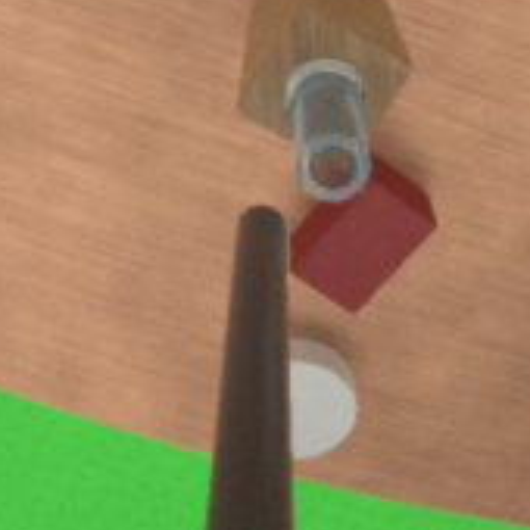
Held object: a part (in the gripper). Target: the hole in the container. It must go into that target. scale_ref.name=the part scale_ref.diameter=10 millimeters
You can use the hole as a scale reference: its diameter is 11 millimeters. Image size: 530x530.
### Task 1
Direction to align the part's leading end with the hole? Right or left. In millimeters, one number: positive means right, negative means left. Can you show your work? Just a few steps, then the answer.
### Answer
Tip at (261, 227), hole at (333, 168)
Gap along the axis ≈ 26.8 mm
Pushed straight in, it lands at (264, 173)
Its miss has a component of 69.4 px left
Scale that way ≈ 4.39 px/mm
Offset = 69.4 / 4.39 = 15.8 mm
Final answer: 15.8
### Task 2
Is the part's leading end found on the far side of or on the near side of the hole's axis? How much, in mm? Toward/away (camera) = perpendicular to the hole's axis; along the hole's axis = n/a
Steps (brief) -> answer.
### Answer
Tip at (261, 227), hole at (333, 168)
Gap along the axis ≈ 26.8 mm
Pushed straight in, it lands at (264, 173)
Its miss has a component of 3.7 px to the far side
Scale that way ≈ 3.99 px/mm
Offset = 3.7 / 3.99 = 0.9 mm
Final answer: 0.9 mm to the far side
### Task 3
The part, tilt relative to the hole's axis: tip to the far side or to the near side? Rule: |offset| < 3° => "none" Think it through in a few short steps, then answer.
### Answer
Tip at (261, 227)
50 mm back along its center line: (256, 342)
If it were straight, that would be at (254, 372)
The difference has a component of 29.2 px to the near side
At about 5.17 px/mm, that's 29.2 / 5.17 = 5.6 mm
Its tail end leans asin(5.6 / 50) = 6° that way, so its tip points to the far side
Final answer: Far side
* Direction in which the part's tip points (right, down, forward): [-0.03, -0.16, 0.99]
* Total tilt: 7°
